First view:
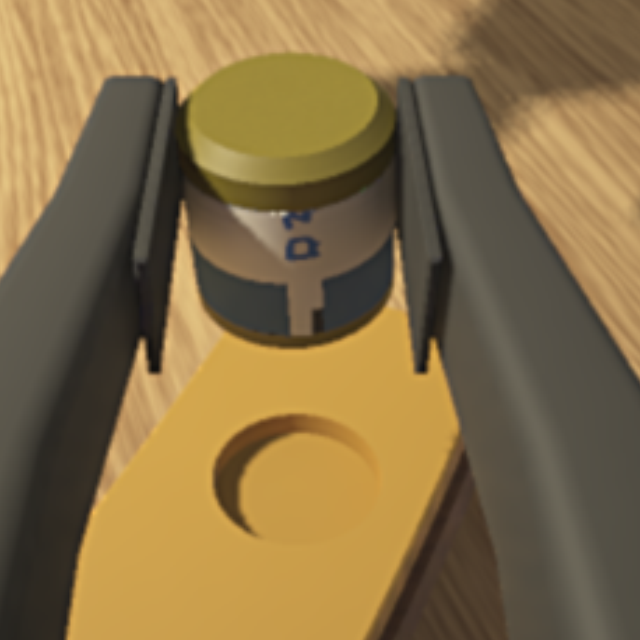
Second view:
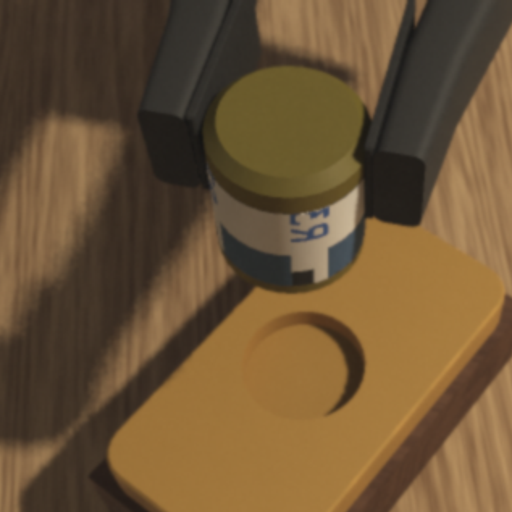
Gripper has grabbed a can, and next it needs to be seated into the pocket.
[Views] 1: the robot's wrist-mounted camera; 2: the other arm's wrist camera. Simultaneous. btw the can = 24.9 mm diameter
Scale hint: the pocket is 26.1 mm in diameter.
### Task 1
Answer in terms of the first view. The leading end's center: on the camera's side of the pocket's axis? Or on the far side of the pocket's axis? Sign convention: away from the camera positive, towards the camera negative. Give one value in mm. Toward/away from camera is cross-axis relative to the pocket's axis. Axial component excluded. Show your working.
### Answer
The first view: leading end at [296, 288], pocket at [296, 476]
The second view: leading end at [291, 238], pocket at [303, 364]
Let g be the gap along the axis, d the offset away from the first view's camera, and s the offset to the right in the first view
s ≈ -0.3 mm
In the first view it looks 24.2 mm out along the axis: 0.58 g + 0.82 d = 24.2
In the second view it looks 21.7 mm out along the axis: 0.49 g - 0.81 d + 0.32 s = 21.7
Solving: g = 43.0 mm, d = -0.9 mm
=> -0.9
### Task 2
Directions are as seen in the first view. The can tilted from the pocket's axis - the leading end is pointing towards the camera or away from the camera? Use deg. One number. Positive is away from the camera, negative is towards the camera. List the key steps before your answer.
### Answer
If it were straight, the can would be seen about 46° from end-on
It's seen about 46° from end-on
Its upper end leans 46 - 46 = 0°
=> 0
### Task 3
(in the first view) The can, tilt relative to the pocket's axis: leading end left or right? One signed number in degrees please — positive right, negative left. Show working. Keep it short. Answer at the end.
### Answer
Leading end at [296, 288]
20 mm back along its center line: [287, 166]
If it were straight, that would be at [297, 166]
The difference has a component of 9.1 px left
At about 8.64 px/mm, that's 9.1 / 8.64 = 1.1 mm
Its upper end leans asin(1.1 / 20) = 3° that way, so its leading end points right
=> 3
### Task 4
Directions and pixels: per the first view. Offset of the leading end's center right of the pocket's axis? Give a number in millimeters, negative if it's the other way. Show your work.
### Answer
Leading end at [296, 288], pocket at [296, 476]
Gap along the axis ≈ 43.3 mm
Pushed straight in, it lands at [294, 481]
Its miss has a component of 2.0 px left
Scale that way ≈ 6.52 px/mm
Offset = 2.0 / 6.52 = 0.3 mm
=> -0.3
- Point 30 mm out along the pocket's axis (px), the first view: [298, 352]
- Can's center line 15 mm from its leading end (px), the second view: [289, 182]
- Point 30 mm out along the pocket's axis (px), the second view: [293, 285]
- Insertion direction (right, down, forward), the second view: [0.01, 0.46, 0.89]
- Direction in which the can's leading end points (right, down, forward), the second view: [-0.04, 0.45, 0.89]
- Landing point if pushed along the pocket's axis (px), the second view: [305, 361]
